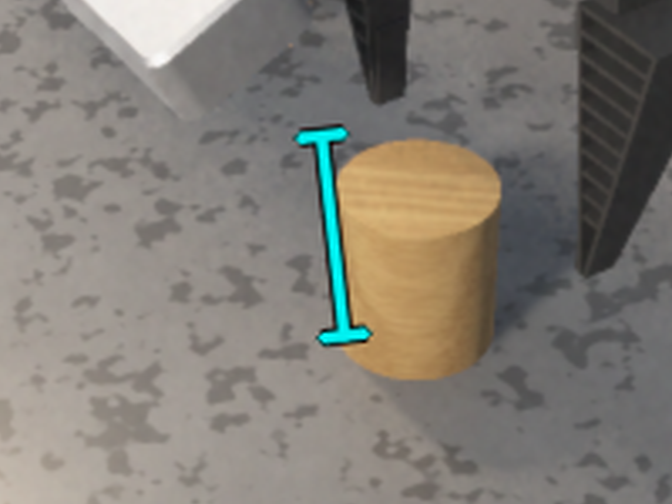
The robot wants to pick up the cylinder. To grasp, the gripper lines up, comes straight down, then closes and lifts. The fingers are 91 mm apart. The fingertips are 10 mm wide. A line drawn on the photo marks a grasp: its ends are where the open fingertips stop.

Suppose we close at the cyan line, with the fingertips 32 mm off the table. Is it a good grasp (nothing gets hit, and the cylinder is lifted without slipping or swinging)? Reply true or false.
false
